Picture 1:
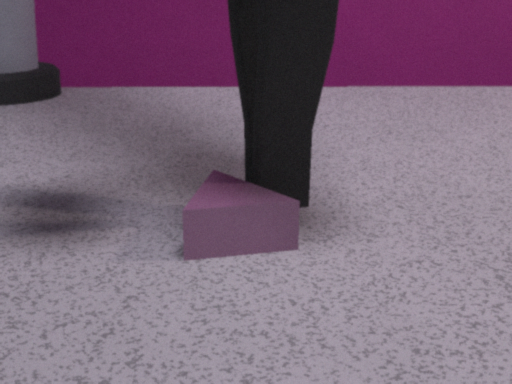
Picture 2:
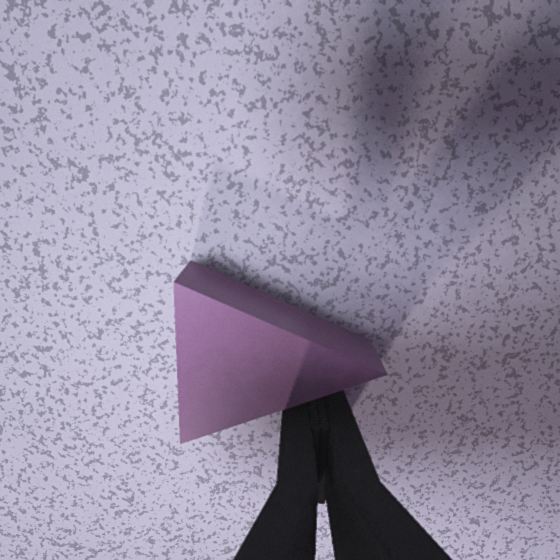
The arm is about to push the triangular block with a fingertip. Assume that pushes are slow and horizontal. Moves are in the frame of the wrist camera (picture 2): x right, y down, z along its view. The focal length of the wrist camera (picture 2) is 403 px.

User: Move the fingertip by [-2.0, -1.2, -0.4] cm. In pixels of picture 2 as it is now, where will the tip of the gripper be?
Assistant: [233, 379]

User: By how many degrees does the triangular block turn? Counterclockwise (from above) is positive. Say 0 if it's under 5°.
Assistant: -21
